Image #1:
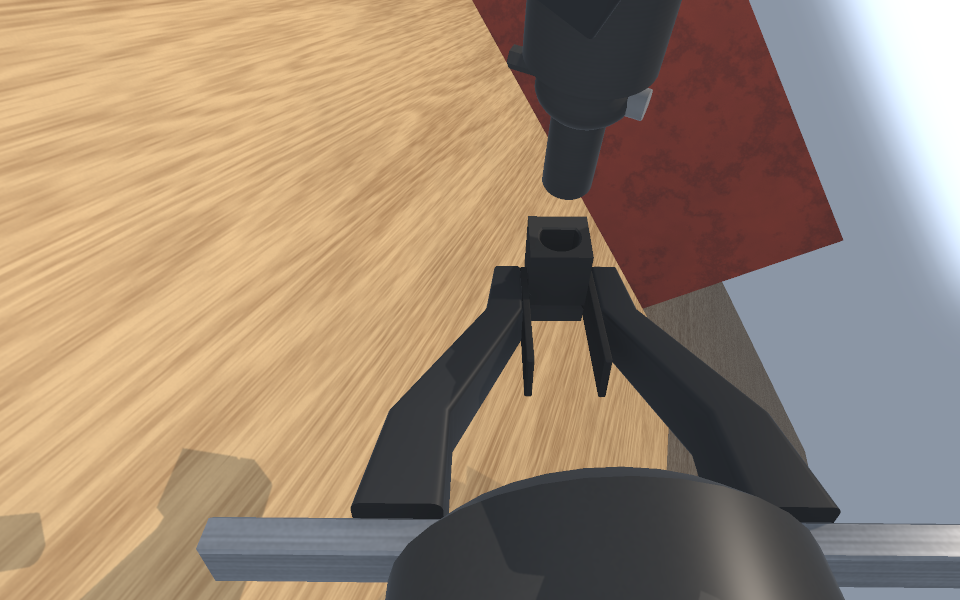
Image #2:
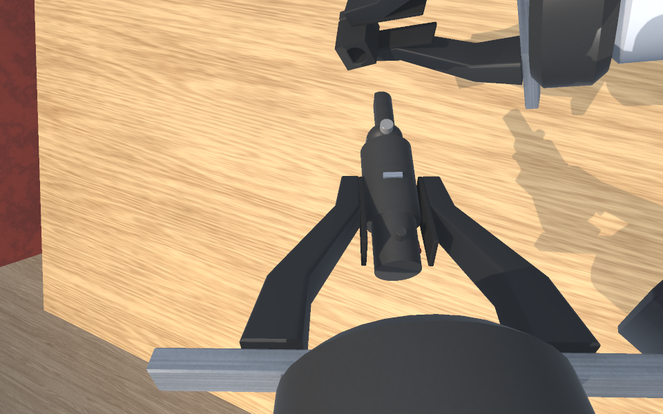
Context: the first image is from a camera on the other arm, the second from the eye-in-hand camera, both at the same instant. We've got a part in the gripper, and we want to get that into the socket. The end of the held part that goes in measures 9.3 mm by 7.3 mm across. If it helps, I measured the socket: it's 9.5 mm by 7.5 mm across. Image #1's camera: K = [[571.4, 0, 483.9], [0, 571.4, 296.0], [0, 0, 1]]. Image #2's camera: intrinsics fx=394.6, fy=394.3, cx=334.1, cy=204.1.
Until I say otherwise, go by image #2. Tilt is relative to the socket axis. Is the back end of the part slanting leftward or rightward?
It slants rightward.
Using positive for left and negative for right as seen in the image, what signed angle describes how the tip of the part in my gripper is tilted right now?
8°
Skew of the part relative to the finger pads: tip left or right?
Left
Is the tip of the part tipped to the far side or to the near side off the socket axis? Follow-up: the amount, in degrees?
Far side, 5°
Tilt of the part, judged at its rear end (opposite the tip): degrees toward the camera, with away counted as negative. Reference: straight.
5°
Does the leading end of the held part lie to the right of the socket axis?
Yes
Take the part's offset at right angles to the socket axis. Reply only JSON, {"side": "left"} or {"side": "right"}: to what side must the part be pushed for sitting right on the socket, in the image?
{"side": "left"}
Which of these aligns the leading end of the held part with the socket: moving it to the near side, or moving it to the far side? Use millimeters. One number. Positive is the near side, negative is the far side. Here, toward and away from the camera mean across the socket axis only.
-3.4
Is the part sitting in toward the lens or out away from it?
in
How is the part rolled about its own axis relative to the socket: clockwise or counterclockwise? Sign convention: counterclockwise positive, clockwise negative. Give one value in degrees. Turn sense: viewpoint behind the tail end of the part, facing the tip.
-25
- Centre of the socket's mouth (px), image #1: x=559, y=236
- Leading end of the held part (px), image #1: x=566, y=182
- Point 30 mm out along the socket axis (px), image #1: x=575, y=121
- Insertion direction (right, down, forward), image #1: [0.00, 0.67, 0.75]
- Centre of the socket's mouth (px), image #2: x=355, y=56
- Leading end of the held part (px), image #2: x=380, y=99
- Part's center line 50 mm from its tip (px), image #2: x=391, y=206
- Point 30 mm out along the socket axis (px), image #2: x=349, y=111
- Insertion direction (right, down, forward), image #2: [0.11, -0.92, 0.39]
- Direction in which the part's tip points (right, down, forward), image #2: [-0.03, -0.89, 0.46]
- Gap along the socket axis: 24.9 mm
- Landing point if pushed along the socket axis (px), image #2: x=383, y=53
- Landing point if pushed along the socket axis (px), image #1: x=554, y=274
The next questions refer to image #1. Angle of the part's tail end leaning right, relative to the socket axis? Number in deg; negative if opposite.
2
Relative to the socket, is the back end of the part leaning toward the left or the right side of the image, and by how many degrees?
Toward the right side, 2 degrees
